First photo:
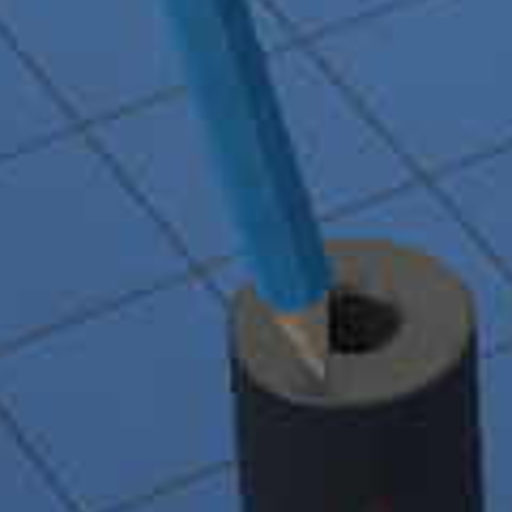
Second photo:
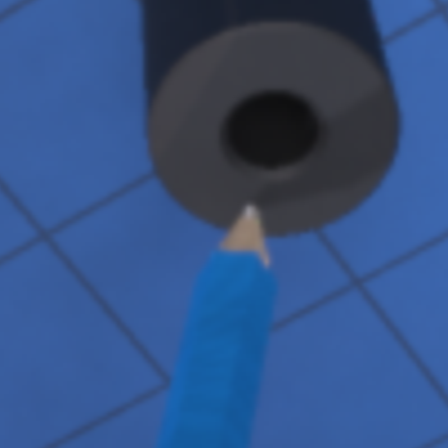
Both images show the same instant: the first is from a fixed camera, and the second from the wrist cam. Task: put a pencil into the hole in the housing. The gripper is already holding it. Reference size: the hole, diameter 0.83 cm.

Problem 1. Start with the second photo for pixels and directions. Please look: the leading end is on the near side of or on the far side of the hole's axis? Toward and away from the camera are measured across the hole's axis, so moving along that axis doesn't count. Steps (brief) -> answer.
The second photo: leading end at (252, 209), hole at (274, 135)
The first photo: leading end at (324, 375), hole at (351, 318)
Let g be the gap along the axis, d the offset away from the second photo's camera, and s the offset to the right in the second photo
s ≈ -2.9 mm
In the second photo it looks 6.4 mm out along the axis: 0.54 g + 0.84 d + 0.01 s = 6.4
In the first photo it looks -4.9 mm out along the axis: 0.74 g - 0.67 d + 0.01 s = -4.9
Solving: g = 0.2 mm, d = 7.5 mm
Answer: far side
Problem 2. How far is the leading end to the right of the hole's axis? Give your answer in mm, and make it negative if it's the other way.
-2.9
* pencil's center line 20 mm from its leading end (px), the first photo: (271, 211)
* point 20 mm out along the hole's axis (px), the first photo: (340, 152)
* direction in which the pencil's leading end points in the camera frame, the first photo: [0.23, 0.78, 0.59]
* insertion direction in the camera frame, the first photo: [0.04, 0.79, 0.61]
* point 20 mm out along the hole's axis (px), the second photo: (293, 266)
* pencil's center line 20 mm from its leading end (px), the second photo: (223, 344)
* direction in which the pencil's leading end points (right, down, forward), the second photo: [0.19, -0.49, 0.85]
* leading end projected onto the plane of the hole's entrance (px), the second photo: (251, 208)
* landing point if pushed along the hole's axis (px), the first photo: (324, 376)
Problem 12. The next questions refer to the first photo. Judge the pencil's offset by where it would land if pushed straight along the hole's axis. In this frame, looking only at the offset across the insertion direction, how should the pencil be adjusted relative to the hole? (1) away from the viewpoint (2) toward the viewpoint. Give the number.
1
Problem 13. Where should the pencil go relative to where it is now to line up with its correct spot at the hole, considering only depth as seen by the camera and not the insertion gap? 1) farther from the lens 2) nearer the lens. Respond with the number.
1
